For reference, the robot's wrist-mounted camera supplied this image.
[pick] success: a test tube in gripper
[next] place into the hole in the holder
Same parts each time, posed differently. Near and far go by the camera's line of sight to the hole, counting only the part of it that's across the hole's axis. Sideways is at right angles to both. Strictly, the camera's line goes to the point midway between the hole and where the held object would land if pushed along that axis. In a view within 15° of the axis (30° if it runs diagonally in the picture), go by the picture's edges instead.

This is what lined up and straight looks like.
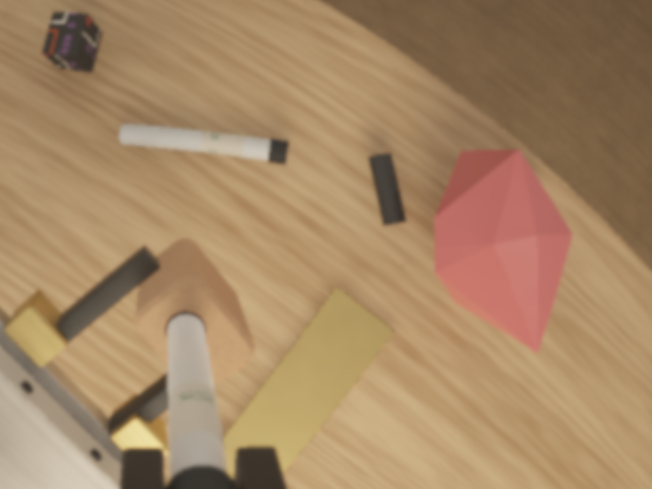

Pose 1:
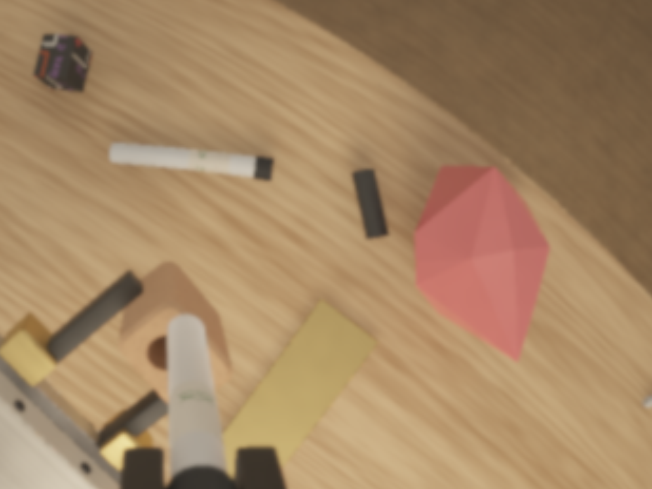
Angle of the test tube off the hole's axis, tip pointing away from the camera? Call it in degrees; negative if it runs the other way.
0.0

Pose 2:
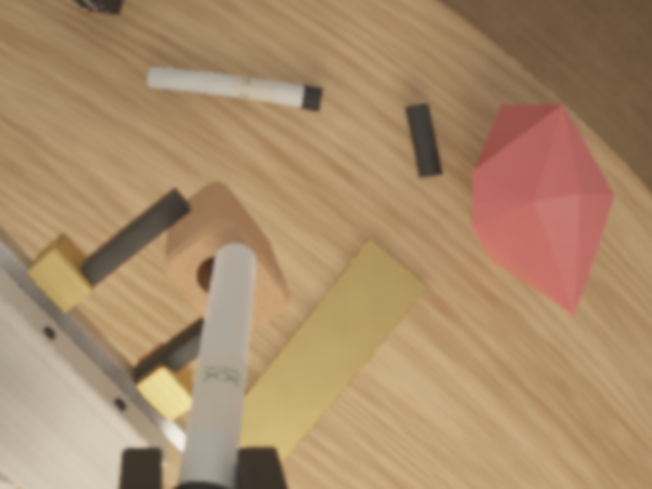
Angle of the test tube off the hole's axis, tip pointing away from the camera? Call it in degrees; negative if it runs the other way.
-13.0

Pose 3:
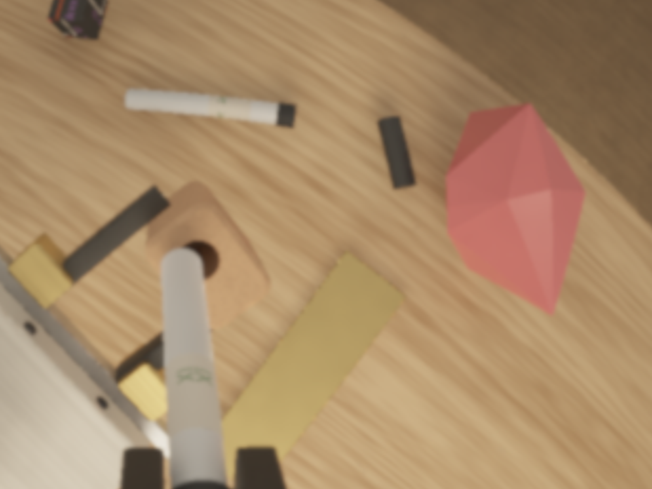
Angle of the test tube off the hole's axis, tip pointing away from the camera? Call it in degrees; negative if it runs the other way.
-17.6

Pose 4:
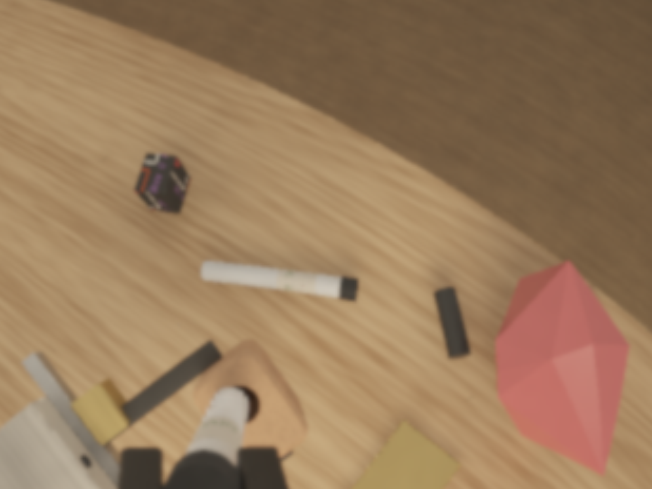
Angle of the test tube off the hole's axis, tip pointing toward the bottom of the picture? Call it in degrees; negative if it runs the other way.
0.0

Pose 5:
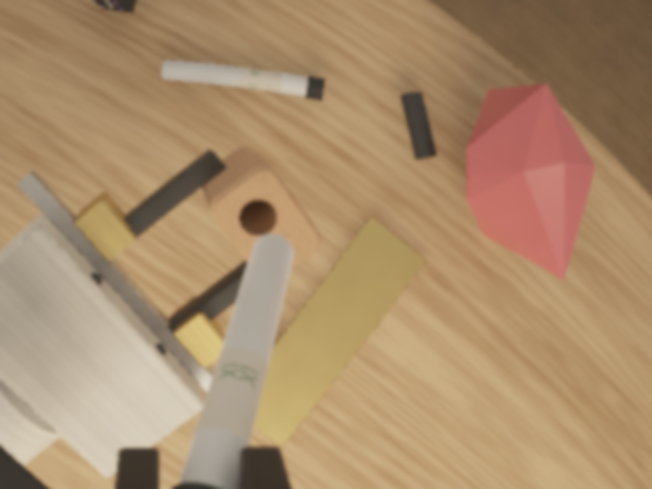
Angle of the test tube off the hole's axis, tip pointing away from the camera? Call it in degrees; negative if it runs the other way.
-8.4

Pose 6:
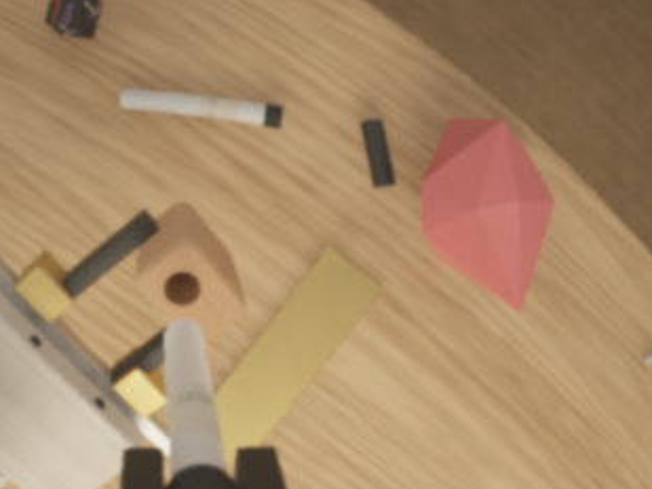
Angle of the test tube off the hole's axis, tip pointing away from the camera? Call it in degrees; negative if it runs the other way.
5.4

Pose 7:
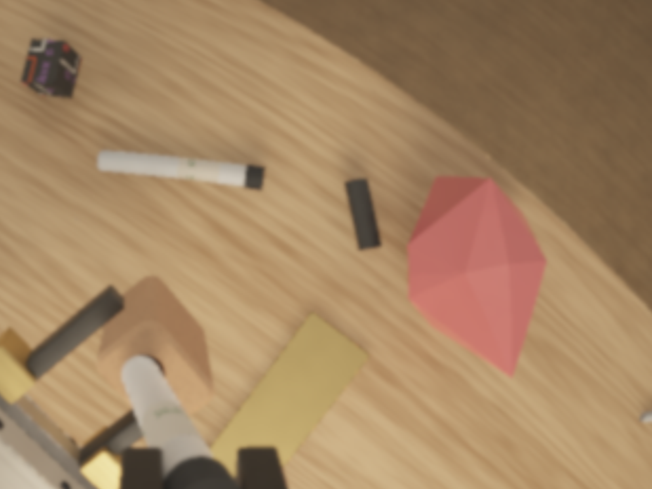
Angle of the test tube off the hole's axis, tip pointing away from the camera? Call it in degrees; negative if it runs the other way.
10.7
